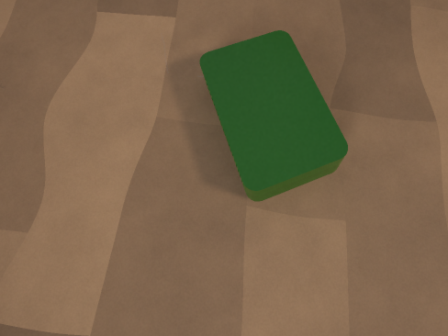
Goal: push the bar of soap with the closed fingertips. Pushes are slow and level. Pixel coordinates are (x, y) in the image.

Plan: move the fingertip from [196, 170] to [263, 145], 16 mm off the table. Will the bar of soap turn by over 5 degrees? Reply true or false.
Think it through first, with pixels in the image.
In the image, it goes mostly right.
The center of mass is at [269, 111].
The push's line passes below the center of mass.
Pushing right, below the center of mass, turns it counterclockwise.
Answer: true
